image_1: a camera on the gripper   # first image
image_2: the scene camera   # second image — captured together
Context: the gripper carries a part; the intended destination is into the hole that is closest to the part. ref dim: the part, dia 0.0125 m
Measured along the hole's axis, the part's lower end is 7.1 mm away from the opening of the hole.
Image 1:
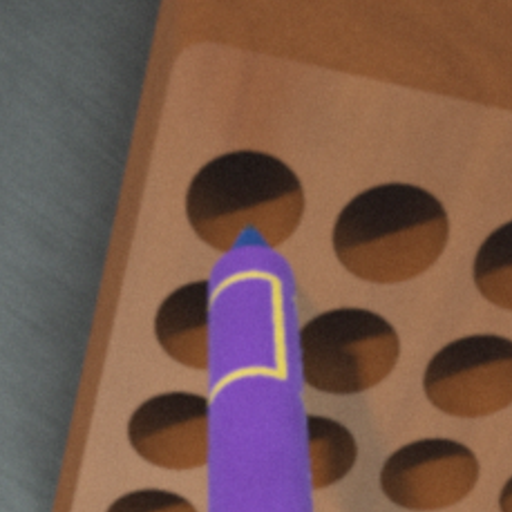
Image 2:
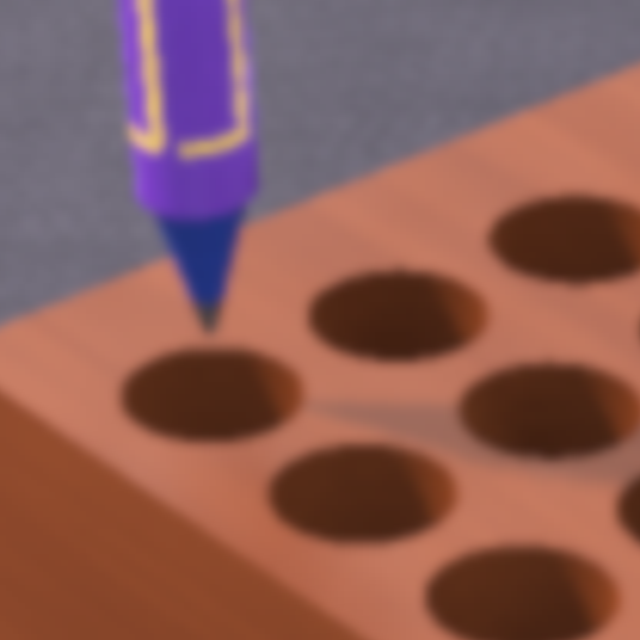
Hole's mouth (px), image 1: (245, 204)
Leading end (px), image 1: (249, 226)
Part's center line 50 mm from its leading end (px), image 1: (257, 422)
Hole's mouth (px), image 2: (212, 394)
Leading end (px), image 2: (210, 331)
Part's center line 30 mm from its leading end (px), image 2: (188, 70)
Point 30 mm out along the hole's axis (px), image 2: (204, 138)
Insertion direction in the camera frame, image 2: [0.04, 0.87, 0.50]
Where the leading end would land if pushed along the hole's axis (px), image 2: (212, 390)
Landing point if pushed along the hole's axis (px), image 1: (248, 201)
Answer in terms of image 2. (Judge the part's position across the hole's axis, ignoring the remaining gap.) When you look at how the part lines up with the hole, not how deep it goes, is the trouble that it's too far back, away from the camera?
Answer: Yes
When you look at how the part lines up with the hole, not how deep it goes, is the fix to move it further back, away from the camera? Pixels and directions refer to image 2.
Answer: No
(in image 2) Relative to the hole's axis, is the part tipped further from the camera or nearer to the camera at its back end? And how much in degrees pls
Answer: Further, 1°
